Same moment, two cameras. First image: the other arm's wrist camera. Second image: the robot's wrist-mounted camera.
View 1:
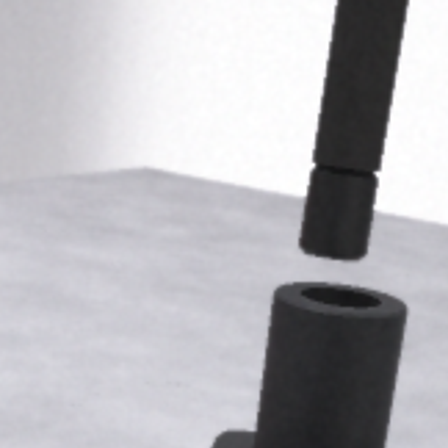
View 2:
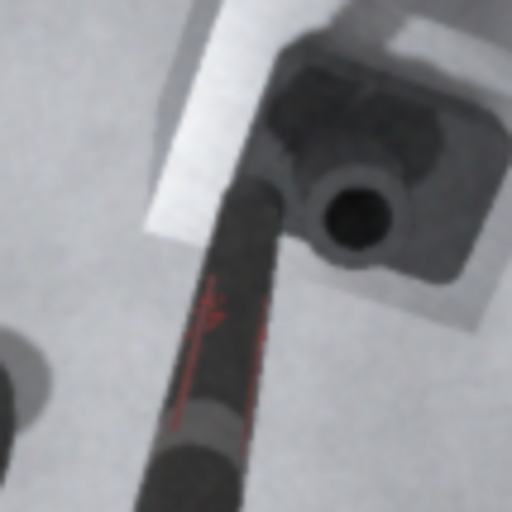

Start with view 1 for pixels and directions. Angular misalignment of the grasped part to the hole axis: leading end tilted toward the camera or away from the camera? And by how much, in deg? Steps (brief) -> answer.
If it were straight, the grasped part would be seen about 79° from end-on
It's seen about 85° from end-on
Its rear end leans 85 - 79 = 6° away from the camera, so its leading end points toward the camera
So: Toward, 6°
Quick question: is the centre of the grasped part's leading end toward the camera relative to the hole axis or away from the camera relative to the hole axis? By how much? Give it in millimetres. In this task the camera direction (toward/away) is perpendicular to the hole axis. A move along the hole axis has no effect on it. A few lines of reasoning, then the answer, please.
View 1: leading end at (331, 257), hole at (340, 297)
View 2: leading end at (252, 204), hole at (358, 218)
Let g be the gap along the axis, d the offset away from view 1's camera, and s the offset to the right in view 1
s ≈ -2.2 mm
In view 1 it looks 5.7 mm out along the axis: 0.98 g + 0.21 d = 5.7
In view 2 it looks -15.4 mm across the axis (right is positive): -0.83 d + 0.56 s = -15.4
Solving: g = 2.2 mm, d = 17.1 mm
So: Away, 17.1 mm
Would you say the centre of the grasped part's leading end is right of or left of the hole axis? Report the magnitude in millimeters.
Left, 2.2 mm
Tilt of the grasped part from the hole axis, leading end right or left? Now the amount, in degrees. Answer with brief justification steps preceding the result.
Leading end at (331, 257)
30 mm back along its center line: (365, 46)
If it were straight, that would be at (361, 45)
The difference has a component of 3.4 px right
At about 7.11 px/mm, that's 3.4 / 7.11 = 0.5 mm
Its rear end leans asin(0.5 / 30) = 1° that way, so its leading end points left
So: Left, 1°
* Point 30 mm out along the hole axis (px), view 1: (374, 69)
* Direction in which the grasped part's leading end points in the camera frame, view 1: [-0.13, 0.96, 0.25]
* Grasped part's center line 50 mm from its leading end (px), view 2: (227, 322)
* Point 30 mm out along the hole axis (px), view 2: (378, 293)
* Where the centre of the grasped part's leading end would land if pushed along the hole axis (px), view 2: (252, 200)
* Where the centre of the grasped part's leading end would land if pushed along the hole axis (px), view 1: (329, 271)
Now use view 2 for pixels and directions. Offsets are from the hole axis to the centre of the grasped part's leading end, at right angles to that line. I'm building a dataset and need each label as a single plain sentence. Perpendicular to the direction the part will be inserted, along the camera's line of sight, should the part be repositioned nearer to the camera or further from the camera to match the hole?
It should be repositioned further from the camera.
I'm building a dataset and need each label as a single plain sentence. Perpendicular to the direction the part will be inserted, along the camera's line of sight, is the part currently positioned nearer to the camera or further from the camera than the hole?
It is positioned nearer to the camera.
